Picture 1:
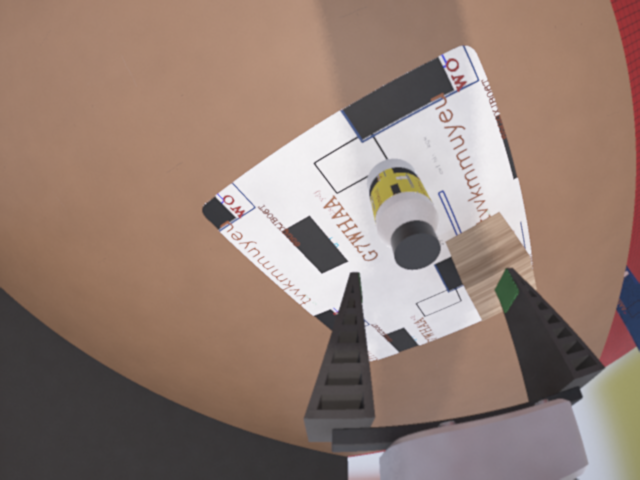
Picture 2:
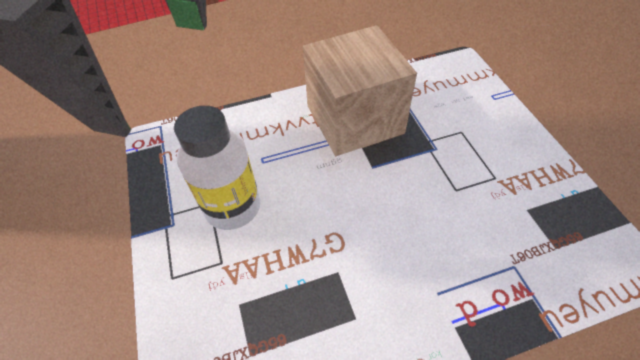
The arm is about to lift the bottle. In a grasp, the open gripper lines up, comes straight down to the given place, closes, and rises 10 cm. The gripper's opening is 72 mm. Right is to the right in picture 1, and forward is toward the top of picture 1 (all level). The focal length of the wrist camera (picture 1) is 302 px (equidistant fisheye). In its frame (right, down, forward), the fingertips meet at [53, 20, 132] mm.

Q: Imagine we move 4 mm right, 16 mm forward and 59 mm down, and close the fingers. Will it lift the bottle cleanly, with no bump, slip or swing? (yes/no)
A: no

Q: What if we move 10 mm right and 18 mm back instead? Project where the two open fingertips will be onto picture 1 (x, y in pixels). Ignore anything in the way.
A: [375, 308] and [501, 300]

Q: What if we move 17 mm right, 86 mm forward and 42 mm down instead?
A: [403, 65] and [538, 89]
